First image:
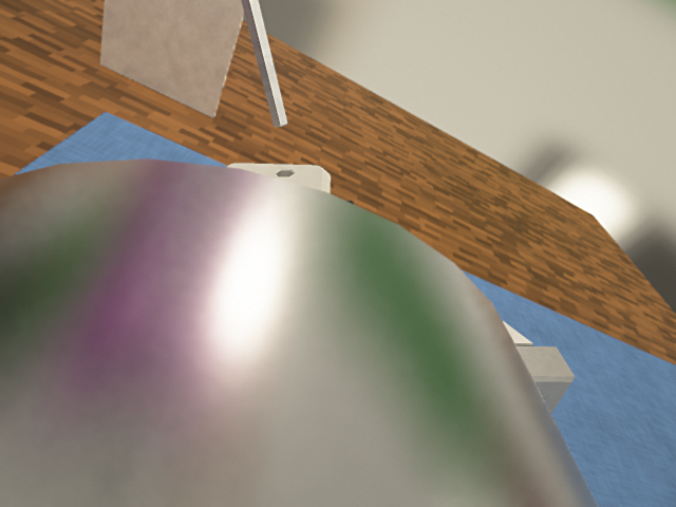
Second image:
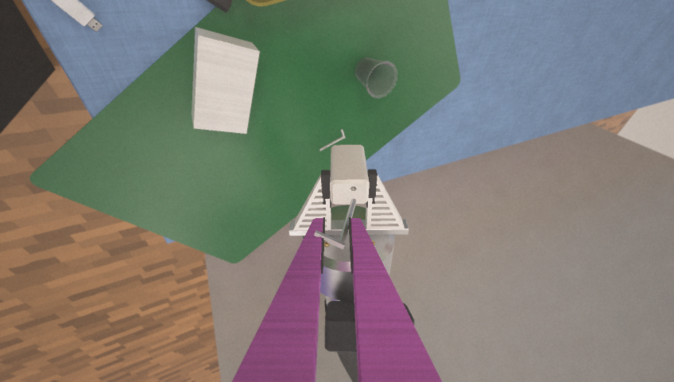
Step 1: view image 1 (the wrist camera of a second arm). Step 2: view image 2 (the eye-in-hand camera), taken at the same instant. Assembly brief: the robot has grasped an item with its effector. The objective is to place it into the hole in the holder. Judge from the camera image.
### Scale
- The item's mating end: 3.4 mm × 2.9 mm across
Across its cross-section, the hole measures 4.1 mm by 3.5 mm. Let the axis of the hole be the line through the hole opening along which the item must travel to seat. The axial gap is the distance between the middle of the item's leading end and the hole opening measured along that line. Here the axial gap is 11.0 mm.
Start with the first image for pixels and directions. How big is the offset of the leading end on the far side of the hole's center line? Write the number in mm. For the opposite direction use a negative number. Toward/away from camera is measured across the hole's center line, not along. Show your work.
The first image: leading end at (281,125), hole at (284,172)
The second image: leading end at (354,200), hole at (353,189)
Let g be the gap along the axis, d the offset away from the first image's camera, and s the offset to the right in the first image
s ≈ -0.2 mm
In the first image it looks 9.7 mm out along the axis: 0.9 g + 0.44 d = 9.7
In the second image it looks 7.1 mm out along the axis: 0.62 g - 0.78 d - 0.04 s = 7.1
Solving: g = 11.0 mm, d = -0.4 mm
Final answer: -0.4

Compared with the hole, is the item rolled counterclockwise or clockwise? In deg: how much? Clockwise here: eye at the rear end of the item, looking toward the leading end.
Hard to tell from this view: somewhere between 32 degrees clockwise and 1 degree clockwise. A closer look or another angle would help.

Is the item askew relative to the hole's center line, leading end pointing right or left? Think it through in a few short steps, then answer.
Leading end at (281,125)
20 mm back along its center line: (253,13)
If it were straight, that would be at (274,11)
The difference has a component of 21.5 px left
At about 5.69 px/mm, that's 21.5 / 5.69 = 3.8 mm
Its rear end leans asin(3.8 / 20) = 11° that way, so its leading end points right
Final answer: right

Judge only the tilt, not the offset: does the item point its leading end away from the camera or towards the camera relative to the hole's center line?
towards
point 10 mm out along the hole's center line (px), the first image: (282,129)
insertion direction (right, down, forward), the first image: [-0.03, 0.79, 0.61]
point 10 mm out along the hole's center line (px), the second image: (354,198)
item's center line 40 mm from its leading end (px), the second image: (341,243)
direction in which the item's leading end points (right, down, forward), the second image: [0.21, -0.51, 0.83]
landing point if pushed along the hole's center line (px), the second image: (353,189)
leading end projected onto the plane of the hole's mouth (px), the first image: (283,173)
